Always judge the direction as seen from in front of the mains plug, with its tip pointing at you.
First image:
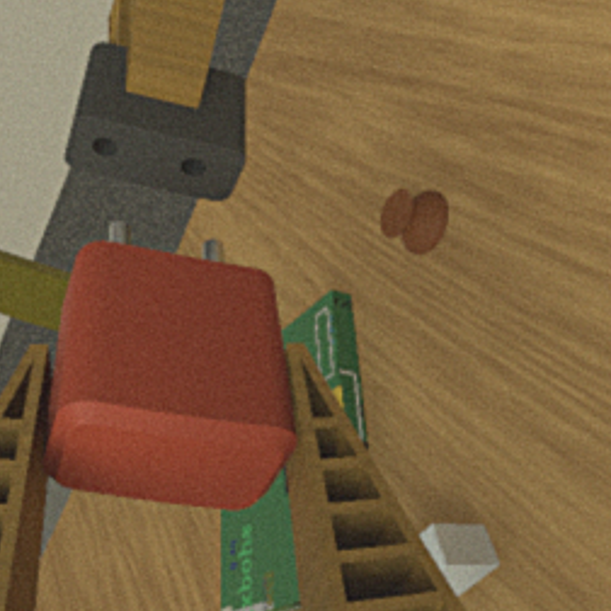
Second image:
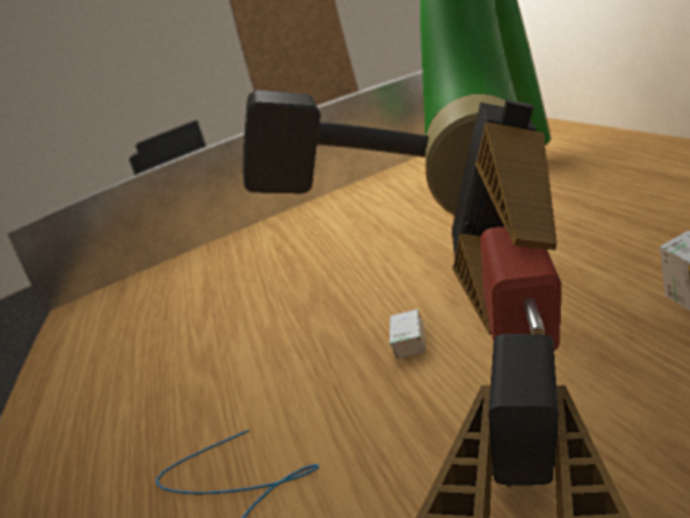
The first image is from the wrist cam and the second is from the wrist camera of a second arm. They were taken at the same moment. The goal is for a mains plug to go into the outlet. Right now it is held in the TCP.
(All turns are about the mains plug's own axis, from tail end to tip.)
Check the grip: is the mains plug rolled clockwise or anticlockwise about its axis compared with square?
Anticlockwise
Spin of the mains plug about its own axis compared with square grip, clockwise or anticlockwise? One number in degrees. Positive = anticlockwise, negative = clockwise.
15
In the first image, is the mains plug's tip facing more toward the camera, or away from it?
Away
